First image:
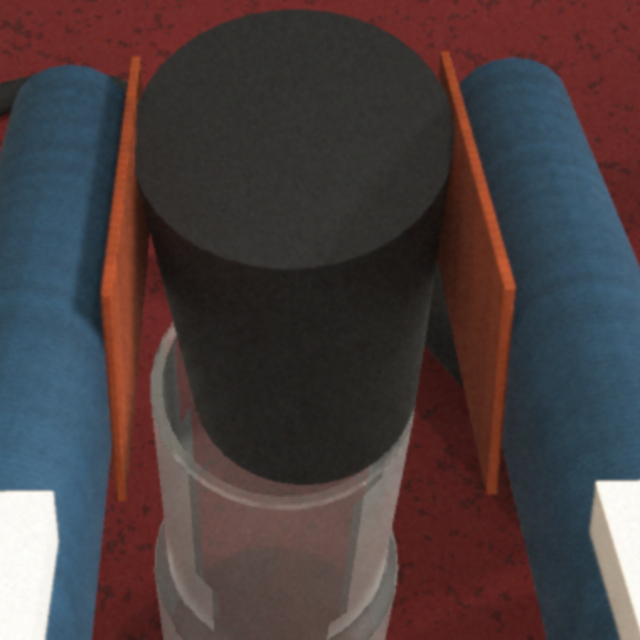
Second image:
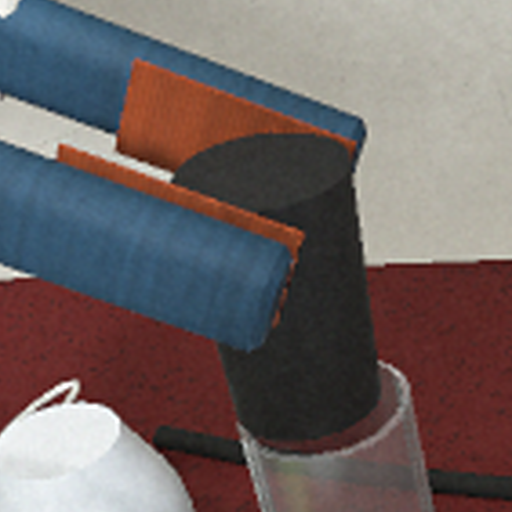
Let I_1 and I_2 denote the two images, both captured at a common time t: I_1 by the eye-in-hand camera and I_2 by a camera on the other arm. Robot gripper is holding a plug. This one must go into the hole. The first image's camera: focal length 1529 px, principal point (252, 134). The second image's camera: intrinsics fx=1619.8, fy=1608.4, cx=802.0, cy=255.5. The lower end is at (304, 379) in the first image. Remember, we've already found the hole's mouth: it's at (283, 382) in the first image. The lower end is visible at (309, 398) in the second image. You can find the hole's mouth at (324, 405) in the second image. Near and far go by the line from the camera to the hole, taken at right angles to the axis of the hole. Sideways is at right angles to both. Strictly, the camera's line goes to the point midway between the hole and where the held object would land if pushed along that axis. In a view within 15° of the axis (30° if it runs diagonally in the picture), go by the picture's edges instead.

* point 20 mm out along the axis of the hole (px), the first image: (286, 290)
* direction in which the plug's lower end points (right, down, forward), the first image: [0.05, 0.60, 0.80]
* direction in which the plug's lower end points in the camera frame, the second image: [0.01, 0.86, 0.52]
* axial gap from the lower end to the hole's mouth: 3 mm
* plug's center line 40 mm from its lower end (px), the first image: (293, 168)

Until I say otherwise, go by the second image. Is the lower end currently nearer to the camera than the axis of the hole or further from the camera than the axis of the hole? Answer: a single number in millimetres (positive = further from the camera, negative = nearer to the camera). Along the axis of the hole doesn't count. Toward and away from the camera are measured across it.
-1

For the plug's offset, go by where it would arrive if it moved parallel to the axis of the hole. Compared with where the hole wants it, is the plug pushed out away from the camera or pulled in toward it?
Pulled in
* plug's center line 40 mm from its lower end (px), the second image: (268, 200)

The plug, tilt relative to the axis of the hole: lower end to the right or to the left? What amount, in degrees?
left, 2°
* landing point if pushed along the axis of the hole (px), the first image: (303, 393)
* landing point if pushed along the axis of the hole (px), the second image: (313, 412)

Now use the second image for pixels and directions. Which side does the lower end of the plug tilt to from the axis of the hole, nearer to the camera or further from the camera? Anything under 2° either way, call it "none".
nearer

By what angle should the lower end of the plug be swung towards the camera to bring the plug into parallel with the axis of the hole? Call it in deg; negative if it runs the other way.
-3
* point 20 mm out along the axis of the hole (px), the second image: (302, 314)

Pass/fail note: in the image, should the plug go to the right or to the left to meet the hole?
To the right

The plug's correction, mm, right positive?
2 mm

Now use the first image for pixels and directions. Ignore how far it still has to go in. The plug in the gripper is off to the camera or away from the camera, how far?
To the camera, 1 mm.

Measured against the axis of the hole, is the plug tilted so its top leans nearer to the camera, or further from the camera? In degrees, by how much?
0°

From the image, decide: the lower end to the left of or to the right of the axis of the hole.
right
